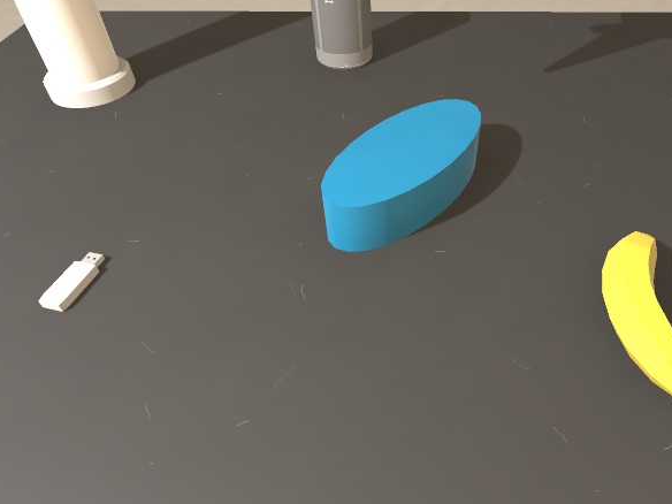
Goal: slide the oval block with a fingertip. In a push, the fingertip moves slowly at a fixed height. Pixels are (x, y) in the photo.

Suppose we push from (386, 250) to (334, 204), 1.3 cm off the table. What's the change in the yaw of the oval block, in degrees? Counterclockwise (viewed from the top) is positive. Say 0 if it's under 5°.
-27
